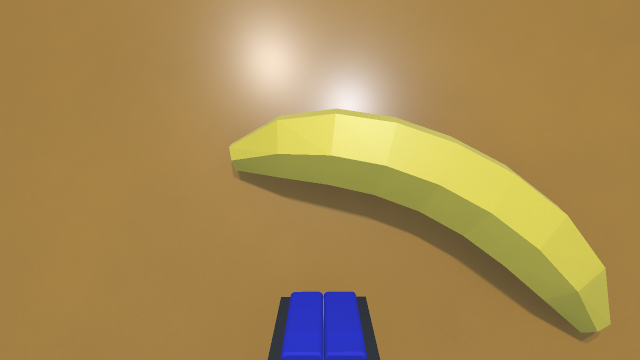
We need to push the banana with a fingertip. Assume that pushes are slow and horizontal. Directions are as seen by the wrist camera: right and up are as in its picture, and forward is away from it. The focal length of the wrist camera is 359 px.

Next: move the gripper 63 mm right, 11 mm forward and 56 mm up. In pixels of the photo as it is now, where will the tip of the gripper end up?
[523, 141]

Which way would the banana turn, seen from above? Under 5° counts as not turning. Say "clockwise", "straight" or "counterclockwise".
counterclockwise
